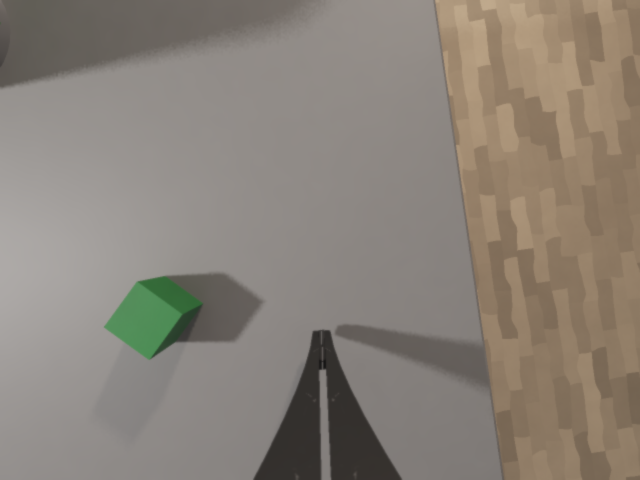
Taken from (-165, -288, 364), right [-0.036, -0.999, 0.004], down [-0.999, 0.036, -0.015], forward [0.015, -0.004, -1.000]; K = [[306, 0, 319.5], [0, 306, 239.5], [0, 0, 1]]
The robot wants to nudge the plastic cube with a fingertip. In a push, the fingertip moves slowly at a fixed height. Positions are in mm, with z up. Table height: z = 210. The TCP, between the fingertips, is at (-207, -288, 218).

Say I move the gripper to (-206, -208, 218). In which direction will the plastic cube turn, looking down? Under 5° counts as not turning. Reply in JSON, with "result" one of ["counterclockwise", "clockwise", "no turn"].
{"result": "clockwise"}

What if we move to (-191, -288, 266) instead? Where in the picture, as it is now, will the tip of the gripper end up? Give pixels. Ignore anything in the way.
(321, 327)
